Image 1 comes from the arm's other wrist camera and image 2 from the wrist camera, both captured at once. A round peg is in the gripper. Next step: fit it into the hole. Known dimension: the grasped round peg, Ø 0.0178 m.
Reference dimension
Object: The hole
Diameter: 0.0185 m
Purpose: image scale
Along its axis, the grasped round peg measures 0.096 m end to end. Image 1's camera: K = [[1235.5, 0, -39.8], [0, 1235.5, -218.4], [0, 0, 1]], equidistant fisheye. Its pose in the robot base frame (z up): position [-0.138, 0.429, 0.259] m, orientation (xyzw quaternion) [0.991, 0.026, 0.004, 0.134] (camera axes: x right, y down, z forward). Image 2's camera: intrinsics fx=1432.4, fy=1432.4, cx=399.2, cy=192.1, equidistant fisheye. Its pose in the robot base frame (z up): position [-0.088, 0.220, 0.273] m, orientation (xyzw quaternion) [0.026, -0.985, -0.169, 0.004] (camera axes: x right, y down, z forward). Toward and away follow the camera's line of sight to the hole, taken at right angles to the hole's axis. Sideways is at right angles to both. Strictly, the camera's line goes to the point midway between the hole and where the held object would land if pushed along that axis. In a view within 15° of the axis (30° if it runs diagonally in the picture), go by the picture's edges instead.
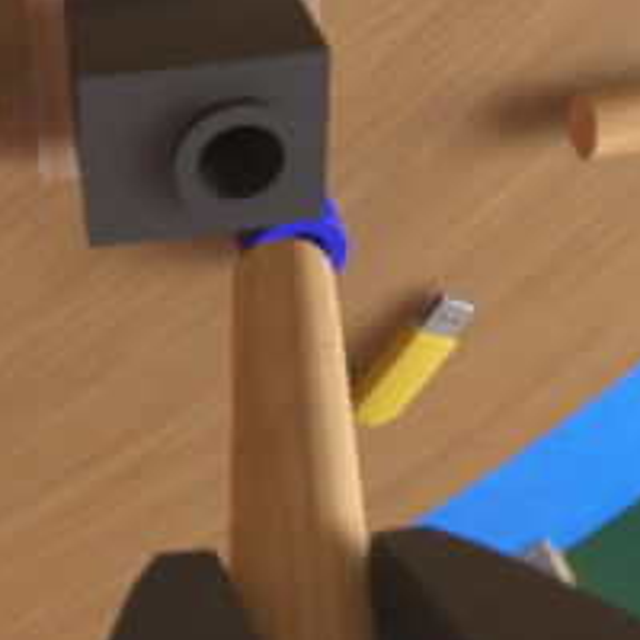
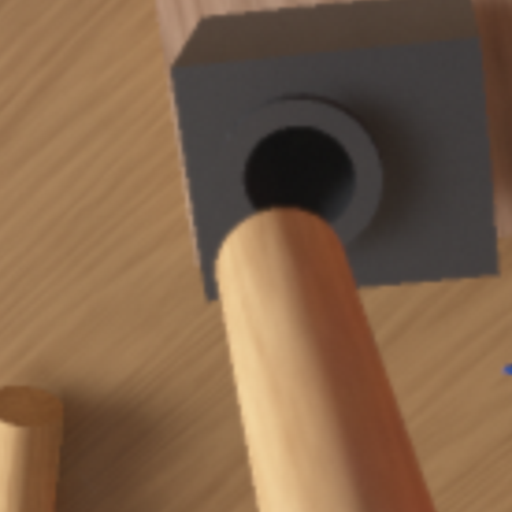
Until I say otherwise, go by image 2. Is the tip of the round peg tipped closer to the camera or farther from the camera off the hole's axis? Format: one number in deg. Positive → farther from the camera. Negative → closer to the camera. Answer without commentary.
-3.1
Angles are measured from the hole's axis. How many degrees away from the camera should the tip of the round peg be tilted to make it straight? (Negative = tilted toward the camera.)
3.1°
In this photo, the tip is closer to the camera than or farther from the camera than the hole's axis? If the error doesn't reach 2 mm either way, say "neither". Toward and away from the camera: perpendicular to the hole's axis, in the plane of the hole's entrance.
neither
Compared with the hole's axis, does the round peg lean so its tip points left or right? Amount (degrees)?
12.1° left
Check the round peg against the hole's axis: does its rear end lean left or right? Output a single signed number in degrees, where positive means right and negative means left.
+12.1
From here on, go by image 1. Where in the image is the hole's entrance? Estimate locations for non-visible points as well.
(240, 163)
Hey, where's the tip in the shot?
(282, 280)
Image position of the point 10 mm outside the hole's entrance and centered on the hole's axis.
(250, 190)
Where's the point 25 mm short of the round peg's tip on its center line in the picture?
(288, 363)
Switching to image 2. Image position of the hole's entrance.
(299, 179)
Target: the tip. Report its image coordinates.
(281, 267)
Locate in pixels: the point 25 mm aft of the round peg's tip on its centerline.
(305, 361)
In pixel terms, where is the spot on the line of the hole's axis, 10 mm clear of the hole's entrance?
(295, 200)
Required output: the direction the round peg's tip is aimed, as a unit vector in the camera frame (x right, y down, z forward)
[-0.19, -0.41, 0.89]
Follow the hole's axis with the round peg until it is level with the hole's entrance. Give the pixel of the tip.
(299, 177)
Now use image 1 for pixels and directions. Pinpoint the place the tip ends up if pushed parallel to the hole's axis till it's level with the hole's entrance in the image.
(240, 164)
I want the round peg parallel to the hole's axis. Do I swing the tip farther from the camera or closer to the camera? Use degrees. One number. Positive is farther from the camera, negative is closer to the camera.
-9.4
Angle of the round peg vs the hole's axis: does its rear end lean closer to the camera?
Yes
